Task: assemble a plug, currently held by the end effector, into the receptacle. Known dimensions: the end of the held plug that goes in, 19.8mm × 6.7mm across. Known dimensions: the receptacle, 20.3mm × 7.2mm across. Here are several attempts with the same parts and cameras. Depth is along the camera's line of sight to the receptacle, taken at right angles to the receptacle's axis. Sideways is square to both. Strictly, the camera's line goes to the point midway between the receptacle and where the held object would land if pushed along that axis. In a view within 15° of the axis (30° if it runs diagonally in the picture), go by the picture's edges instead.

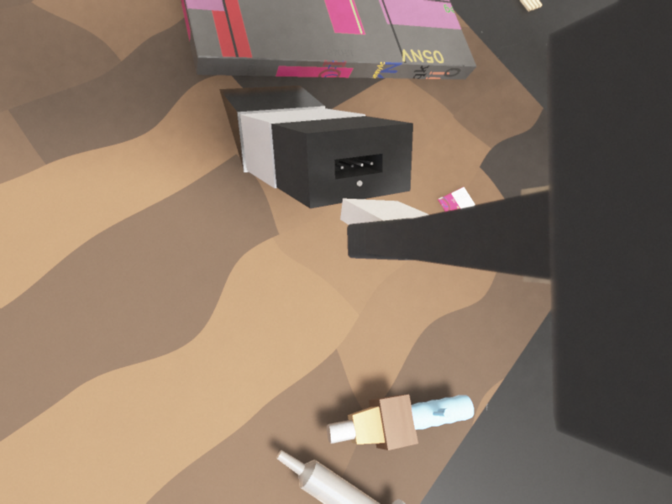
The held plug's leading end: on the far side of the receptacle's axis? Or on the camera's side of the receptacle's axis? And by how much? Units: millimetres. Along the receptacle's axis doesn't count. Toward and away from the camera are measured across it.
3.7 mm to the camera's side
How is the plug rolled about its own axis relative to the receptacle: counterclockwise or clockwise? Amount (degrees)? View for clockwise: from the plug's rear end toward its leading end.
10° clockwise
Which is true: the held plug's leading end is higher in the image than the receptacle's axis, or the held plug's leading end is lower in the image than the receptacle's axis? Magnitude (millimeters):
12.4 mm lower
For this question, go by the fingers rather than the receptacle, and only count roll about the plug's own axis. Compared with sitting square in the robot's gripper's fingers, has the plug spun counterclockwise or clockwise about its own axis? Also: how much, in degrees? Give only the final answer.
0°

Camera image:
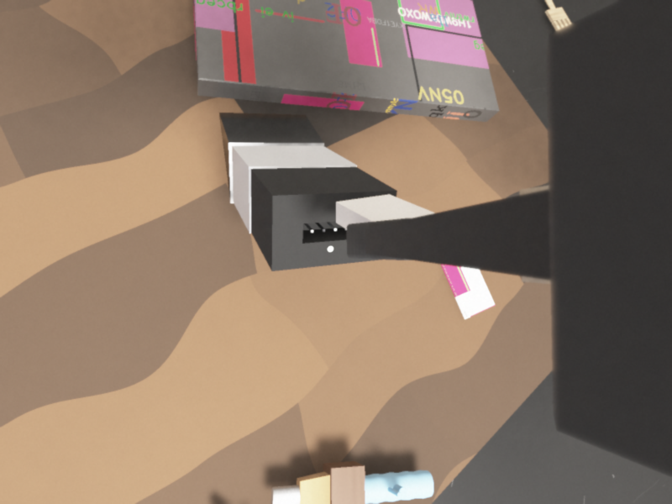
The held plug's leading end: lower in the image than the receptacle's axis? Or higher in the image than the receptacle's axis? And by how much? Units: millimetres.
9.9 mm higher
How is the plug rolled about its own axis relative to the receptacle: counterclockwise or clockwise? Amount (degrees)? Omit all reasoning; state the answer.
3° counterclockwise
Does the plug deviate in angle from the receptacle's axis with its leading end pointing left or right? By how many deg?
6° left
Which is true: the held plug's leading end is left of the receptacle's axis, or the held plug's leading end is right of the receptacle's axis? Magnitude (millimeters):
8.1 mm right
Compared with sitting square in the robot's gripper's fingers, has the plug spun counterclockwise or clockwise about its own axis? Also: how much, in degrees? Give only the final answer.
8° counterclockwise

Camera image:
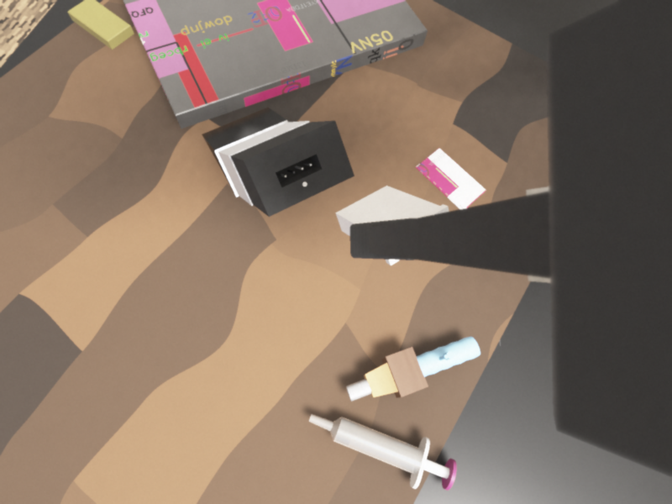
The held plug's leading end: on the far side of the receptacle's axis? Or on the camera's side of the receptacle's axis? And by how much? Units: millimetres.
5.5 mm to the far side
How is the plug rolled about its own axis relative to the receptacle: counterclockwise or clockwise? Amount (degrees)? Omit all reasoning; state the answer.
1° counterclockwise
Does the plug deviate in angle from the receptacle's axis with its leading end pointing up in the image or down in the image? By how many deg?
4° up
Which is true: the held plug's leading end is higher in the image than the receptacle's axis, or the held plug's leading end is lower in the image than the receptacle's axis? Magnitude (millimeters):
5.7 mm lower
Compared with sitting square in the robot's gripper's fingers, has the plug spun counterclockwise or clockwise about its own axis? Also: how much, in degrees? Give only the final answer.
28° counterclockwise

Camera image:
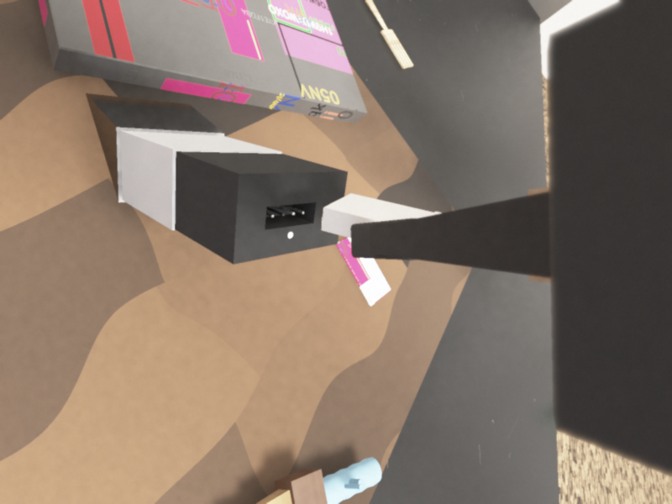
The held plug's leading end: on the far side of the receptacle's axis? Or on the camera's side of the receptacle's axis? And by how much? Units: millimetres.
2.6 mm to the far side
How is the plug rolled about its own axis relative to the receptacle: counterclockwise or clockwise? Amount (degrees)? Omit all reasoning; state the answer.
4° counterclockwise
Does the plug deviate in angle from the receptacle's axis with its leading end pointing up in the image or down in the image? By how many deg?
6° down
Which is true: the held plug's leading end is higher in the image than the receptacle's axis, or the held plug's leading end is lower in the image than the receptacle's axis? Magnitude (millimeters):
6.3 mm higher
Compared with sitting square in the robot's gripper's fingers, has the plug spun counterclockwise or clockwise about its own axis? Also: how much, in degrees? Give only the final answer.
3° counterclockwise

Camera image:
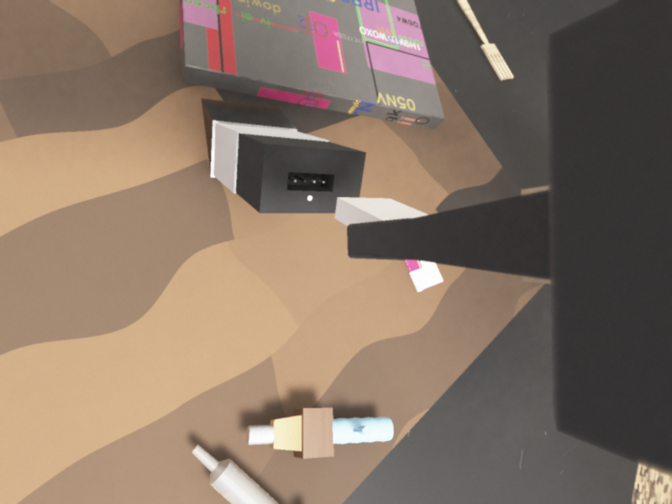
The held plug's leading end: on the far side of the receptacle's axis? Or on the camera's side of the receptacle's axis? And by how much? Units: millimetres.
0.0 mm
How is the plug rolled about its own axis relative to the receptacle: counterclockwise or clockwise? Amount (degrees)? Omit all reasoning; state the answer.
0°
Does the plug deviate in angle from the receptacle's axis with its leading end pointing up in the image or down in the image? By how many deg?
0°
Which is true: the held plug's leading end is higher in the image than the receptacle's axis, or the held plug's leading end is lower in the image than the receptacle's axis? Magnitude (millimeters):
0.0 mm
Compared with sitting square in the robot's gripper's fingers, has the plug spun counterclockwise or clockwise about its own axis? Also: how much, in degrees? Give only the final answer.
0°

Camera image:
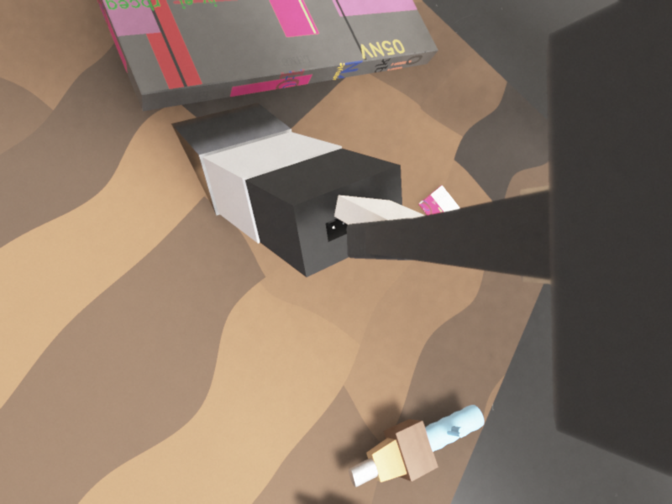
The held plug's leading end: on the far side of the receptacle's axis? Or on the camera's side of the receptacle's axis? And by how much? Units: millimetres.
4.1 mm to the camera's side
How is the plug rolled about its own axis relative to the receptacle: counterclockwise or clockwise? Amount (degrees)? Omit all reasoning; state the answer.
22° clockwise
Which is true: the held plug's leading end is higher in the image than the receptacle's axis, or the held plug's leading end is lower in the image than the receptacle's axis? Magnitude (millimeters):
5.9 mm higher
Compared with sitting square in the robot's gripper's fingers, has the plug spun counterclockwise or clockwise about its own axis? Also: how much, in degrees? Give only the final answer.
4° clockwise

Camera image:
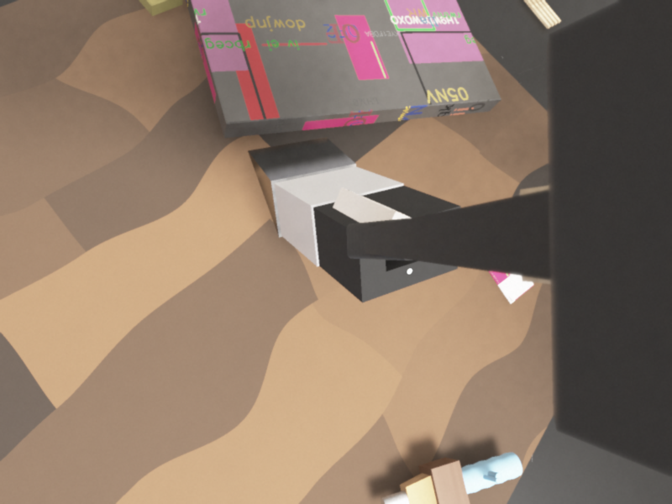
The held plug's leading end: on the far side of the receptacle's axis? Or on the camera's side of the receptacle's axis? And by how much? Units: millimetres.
29.3 mm to the camera's side
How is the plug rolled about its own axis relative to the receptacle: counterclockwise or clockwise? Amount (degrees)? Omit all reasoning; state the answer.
31° clockwise
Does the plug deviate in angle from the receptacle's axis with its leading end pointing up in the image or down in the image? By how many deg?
0°
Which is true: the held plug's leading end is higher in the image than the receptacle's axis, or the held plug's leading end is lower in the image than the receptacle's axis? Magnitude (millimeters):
6.6 mm higher
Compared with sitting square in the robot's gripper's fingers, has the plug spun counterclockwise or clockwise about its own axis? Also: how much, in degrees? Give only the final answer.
18° clockwise
